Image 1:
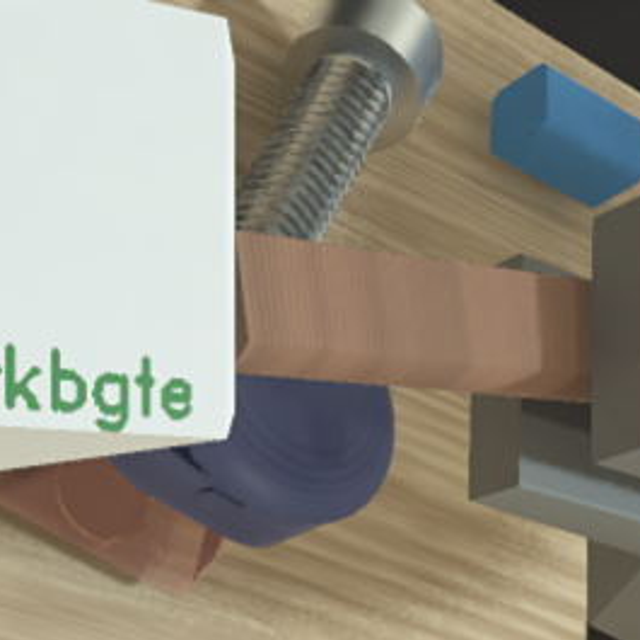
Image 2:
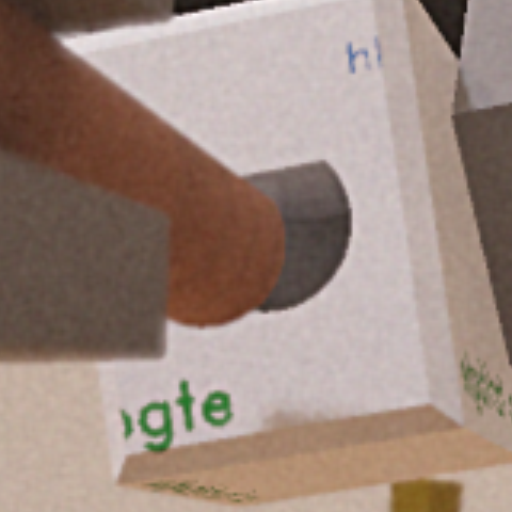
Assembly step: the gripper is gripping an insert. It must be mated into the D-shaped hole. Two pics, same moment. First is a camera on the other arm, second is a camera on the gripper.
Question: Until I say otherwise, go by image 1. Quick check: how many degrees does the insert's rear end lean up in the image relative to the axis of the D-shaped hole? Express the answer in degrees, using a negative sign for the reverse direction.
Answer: 0
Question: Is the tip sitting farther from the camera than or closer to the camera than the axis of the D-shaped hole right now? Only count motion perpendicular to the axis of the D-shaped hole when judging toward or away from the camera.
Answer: farther
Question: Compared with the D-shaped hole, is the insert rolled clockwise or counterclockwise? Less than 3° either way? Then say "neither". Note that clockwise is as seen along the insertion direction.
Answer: clockwise
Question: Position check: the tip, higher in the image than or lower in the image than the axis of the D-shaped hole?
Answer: lower
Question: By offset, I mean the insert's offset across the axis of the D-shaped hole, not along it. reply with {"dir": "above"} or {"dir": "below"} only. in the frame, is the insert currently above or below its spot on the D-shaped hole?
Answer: {"dir": "below"}
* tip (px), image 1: (219, 300)
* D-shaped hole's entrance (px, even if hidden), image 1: (116, 256)
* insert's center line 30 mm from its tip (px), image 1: (531, 335)
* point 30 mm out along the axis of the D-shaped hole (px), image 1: (463, 299)
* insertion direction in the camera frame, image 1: [-0.86, 0.00, -0.52]
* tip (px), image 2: (205, 246)
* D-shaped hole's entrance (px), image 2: (267, 225)
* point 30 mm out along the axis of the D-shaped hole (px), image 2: (106, 113)
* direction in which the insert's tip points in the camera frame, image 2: [0.19, 0.00, 0.98]
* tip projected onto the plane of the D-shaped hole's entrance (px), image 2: (251, 273)
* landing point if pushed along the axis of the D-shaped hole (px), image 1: (95, 286)
